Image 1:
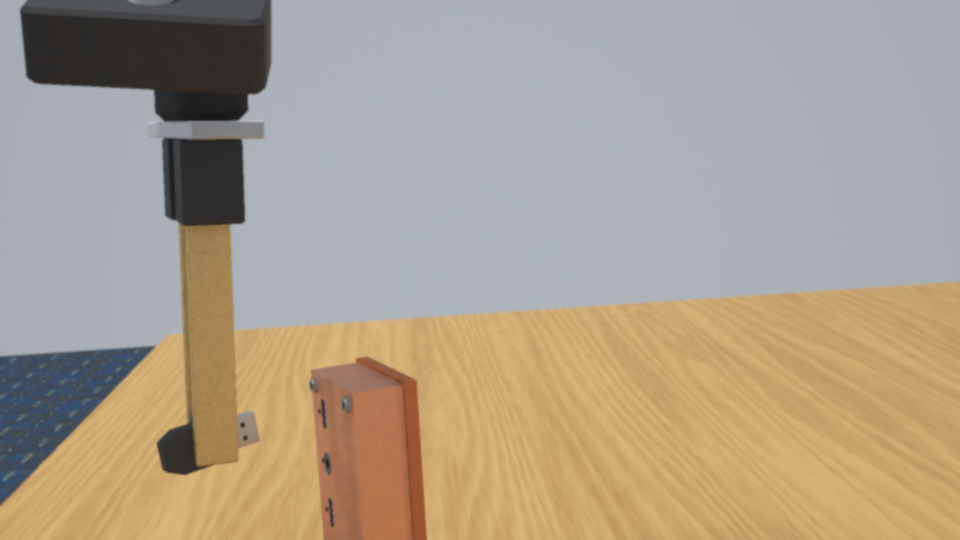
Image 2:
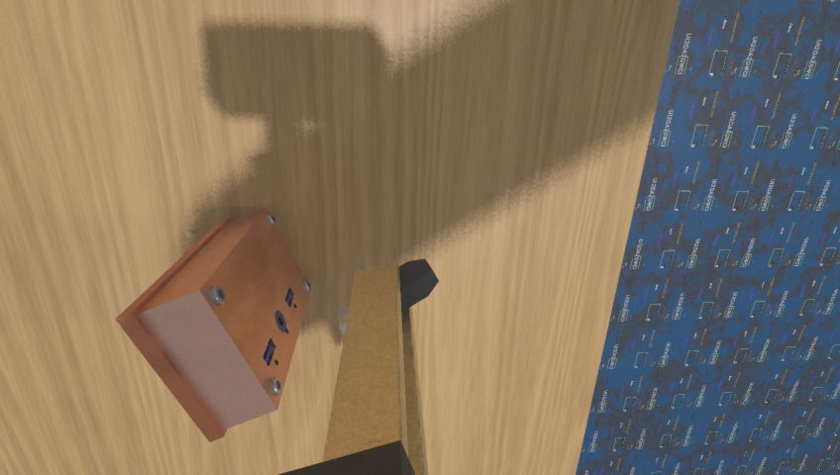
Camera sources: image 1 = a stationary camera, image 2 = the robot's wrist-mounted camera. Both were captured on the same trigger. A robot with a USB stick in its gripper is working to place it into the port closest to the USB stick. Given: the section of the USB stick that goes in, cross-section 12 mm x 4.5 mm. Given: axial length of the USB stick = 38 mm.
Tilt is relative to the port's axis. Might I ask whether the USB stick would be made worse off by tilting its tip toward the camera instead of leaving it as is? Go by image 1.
No
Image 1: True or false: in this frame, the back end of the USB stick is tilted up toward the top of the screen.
False
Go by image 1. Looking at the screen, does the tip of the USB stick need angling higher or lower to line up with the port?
Lower
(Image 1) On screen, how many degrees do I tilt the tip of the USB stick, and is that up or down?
8.8°, down
